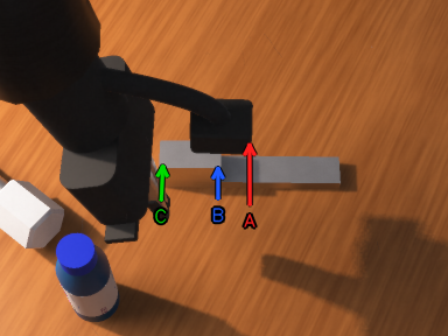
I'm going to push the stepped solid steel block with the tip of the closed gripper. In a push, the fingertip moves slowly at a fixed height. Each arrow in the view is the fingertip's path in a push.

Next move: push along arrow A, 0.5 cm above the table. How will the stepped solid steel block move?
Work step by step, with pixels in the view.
The push goes from (249, 204) to (249, 144).
In the view, it goes mostly up.
The center of mass is at (225, 167). Projected to the push's height, it's at (225, 172).
The push's line passes right of the center of mass.
Pushing up, right of the center of mass, turns it counterclockwise.
Answer: It slides, and turns counterclockwise by about 40° (seen from above).
